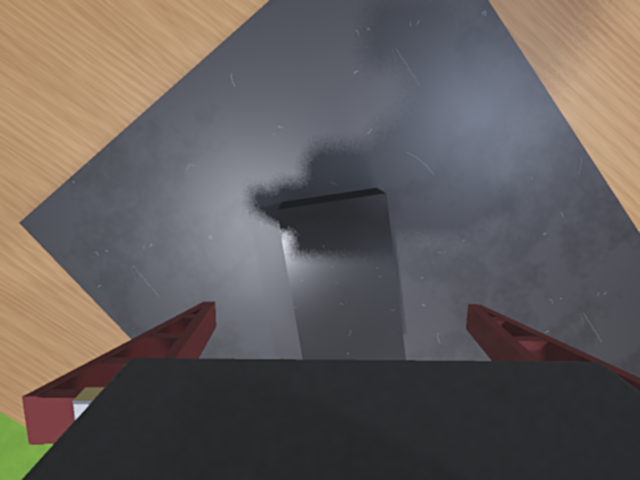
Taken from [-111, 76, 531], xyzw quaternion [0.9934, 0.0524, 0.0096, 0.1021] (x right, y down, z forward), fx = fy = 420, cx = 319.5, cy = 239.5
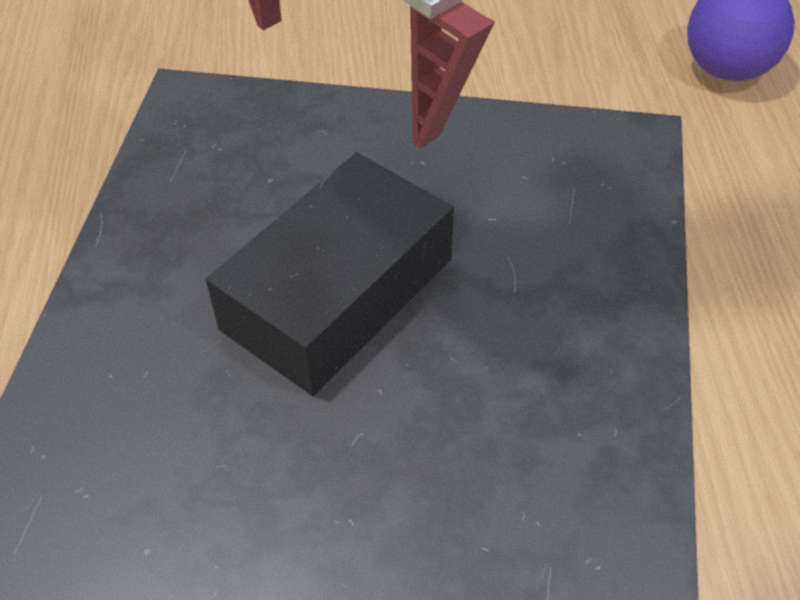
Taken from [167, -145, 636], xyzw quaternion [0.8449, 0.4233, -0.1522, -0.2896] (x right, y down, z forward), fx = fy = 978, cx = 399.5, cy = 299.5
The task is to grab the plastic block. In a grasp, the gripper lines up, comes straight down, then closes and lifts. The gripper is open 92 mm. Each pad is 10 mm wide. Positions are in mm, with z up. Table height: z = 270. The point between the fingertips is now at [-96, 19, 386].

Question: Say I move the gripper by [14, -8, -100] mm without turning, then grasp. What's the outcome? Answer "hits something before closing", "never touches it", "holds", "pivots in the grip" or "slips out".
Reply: holds
